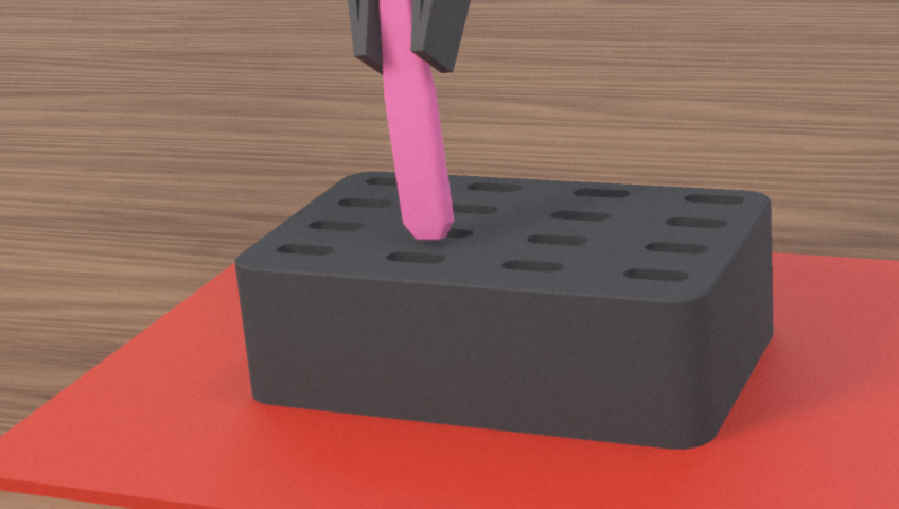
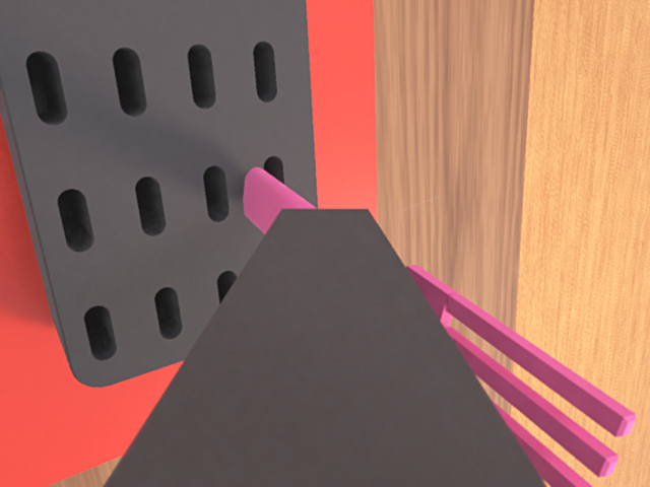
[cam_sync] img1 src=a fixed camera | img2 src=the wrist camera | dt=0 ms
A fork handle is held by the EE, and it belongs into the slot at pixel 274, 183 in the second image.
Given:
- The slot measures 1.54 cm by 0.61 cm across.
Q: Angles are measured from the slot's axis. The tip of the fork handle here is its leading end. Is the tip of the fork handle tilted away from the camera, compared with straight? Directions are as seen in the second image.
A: Yes
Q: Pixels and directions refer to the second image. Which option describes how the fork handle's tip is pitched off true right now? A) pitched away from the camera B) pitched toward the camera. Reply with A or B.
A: A
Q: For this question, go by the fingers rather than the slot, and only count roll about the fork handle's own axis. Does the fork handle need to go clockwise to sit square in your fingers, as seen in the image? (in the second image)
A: No
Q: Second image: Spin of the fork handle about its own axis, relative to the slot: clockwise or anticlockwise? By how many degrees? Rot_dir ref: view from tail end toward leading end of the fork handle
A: Clockwise, 10°
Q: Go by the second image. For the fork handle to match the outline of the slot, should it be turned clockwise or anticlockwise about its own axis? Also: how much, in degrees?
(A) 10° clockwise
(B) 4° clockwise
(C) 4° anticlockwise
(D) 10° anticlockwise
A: D
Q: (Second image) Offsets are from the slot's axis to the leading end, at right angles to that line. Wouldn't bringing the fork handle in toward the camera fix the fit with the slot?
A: No
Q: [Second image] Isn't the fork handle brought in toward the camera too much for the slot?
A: Yes
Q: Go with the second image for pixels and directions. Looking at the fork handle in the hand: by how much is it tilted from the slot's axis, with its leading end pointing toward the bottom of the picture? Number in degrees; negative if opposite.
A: -8
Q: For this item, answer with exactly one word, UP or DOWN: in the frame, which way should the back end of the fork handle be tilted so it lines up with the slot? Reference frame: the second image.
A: UP
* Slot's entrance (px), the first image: (416, 257)
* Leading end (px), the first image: (430, 237)
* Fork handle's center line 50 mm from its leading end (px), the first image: (401, 33)
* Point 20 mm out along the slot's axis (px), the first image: (408, 178)
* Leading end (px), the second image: (249, 188)
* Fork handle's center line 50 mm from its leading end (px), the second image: (337, 263)
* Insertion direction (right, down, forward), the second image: [-0.54, -0.26, 0.80]
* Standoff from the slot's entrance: 1.9 mm
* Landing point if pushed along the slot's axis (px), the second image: (246, 187)
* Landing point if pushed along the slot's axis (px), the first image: (431, 244)
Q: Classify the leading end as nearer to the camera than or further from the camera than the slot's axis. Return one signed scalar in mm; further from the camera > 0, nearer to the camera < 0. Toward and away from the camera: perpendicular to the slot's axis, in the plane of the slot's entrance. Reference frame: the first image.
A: 7.8
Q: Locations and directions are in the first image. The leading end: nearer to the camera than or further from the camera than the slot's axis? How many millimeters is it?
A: Further, 7.8 mm
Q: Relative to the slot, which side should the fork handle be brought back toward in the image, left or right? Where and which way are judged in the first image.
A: Left
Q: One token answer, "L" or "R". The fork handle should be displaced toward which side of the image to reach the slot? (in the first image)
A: L
